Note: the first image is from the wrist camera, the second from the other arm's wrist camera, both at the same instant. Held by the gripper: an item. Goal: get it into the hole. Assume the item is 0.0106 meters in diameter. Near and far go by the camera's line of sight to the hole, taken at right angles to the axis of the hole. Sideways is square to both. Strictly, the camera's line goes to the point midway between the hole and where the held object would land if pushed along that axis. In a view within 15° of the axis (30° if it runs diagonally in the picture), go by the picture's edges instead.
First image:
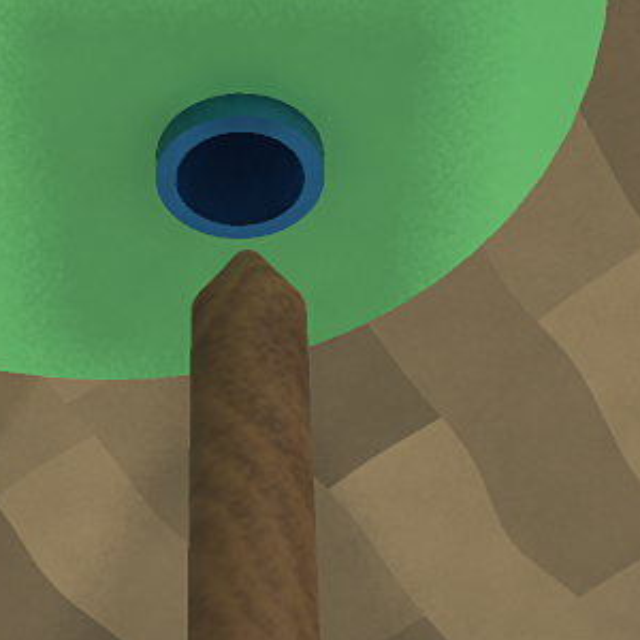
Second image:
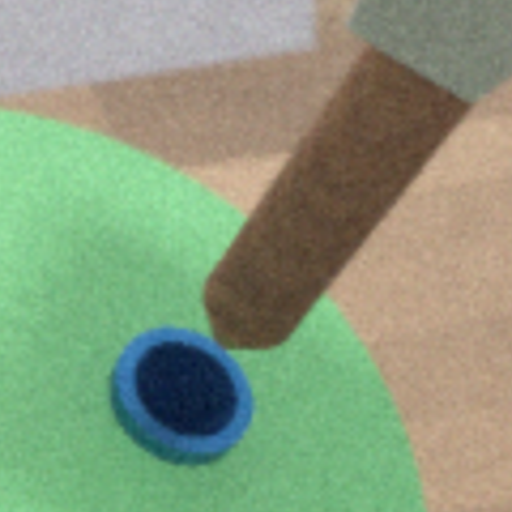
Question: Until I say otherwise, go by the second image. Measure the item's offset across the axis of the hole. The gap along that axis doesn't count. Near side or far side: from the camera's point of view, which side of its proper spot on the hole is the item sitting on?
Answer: Far side

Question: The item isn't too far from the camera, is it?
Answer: Yes, it is.

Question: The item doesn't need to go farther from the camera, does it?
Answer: No, it doesn't.
